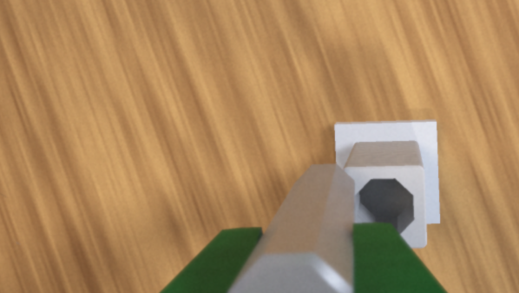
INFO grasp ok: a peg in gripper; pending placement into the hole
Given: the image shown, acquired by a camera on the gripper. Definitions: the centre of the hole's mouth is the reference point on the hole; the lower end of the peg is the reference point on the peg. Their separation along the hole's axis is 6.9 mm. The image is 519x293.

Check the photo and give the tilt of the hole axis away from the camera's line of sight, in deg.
17°

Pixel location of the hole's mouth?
[384, 208]

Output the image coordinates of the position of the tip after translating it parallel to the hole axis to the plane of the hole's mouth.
[329, 185]

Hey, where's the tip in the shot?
[325, 193]

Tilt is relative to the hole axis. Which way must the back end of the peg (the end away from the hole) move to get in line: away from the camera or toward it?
Away from the camera

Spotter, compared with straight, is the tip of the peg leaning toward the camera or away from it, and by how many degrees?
Away from the camera, 5°

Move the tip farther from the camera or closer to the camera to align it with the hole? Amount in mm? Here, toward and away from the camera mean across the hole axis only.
farther, 1.5 mm

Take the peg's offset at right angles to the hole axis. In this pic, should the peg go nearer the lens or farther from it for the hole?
Farther

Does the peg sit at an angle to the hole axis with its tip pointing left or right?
left

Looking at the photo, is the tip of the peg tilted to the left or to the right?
To the left.
